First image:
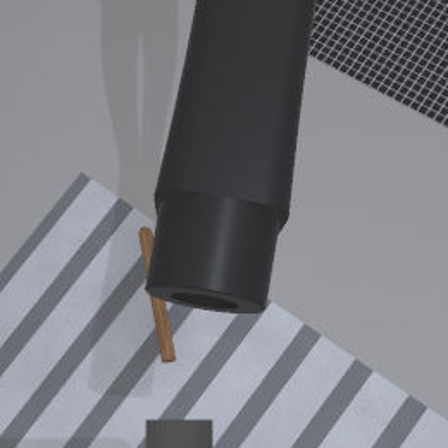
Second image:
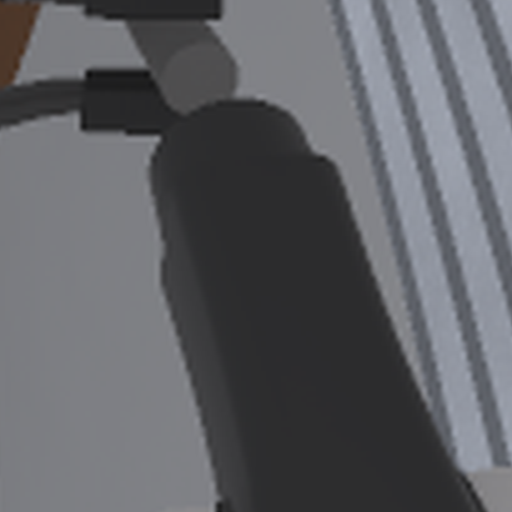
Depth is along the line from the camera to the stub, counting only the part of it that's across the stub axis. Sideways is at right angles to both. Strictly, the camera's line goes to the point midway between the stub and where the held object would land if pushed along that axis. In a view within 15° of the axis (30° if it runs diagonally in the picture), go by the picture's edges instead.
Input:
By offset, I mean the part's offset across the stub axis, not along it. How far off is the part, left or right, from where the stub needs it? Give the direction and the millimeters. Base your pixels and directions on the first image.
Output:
4.7 mm right
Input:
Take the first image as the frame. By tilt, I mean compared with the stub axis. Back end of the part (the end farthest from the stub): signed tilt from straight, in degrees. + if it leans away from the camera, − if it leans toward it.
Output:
-2.5°
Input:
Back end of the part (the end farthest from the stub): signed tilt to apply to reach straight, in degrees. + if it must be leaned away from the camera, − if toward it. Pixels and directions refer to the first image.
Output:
2.5°
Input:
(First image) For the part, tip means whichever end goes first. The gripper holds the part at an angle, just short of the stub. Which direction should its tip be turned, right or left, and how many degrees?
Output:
Right, 9.8 degrees
